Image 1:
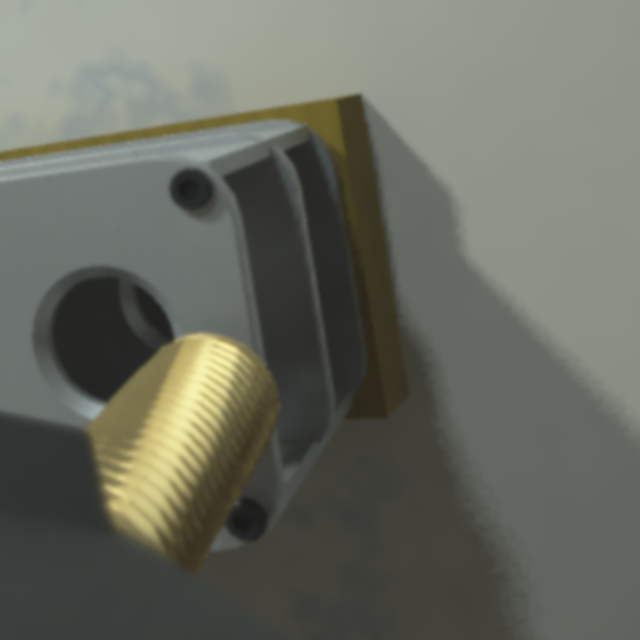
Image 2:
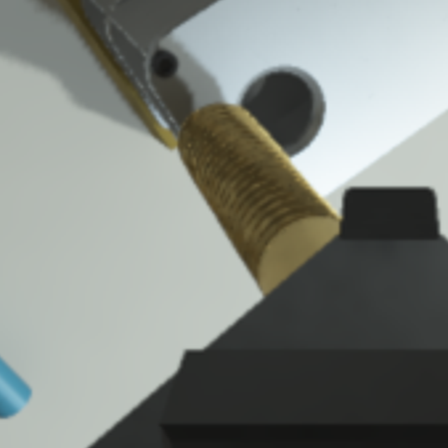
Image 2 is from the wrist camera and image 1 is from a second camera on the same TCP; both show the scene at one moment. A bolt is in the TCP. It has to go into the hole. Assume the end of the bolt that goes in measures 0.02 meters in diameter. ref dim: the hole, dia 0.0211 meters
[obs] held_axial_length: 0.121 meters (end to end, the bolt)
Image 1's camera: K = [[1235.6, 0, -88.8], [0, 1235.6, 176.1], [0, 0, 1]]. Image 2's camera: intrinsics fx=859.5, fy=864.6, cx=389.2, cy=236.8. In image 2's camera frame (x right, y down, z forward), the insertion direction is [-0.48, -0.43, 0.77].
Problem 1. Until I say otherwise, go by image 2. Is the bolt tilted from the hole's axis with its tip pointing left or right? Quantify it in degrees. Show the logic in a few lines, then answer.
Tip at [217, 140]
50 mm back along its center line: [286, 233]
If it were straight, that would be at [301, 230]
The difference has a component of 15.3 px left
At about 4.97 px/mm, that's 15.3 / 4.97 = 3.1 mm
Its tail end leans asin(3.1 / 50) = 4° that way, so its tip points right
Answer: right, 4 degrees
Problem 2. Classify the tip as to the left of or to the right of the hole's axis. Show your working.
Tip at [217, 140], hole at [280, 114]
Gap along the axis ≈ 6.9 mm
Pushed straight in, it lands at [208, 131]
Its miss has a component of 73.7 px left
Scale that way ≈ 3.9 px/mm
Offset = 73.7 / 3.9 = 18.9 mm
Answer: left
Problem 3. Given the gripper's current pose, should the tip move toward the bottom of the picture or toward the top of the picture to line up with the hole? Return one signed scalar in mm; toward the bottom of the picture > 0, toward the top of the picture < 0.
-0.8
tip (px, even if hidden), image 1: [211, 397]
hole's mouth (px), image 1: [106, 345]
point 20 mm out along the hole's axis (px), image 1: [57, 377]
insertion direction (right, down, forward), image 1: [0.49, -0.11, 0.87]
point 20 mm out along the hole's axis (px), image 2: [312, 141]
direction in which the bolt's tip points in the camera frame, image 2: [-0.42, -0.44, 0.79]
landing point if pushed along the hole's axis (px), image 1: [223, 385]
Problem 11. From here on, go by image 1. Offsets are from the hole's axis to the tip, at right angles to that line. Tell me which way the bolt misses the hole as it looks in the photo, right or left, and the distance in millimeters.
Right, 18.6 millimeters
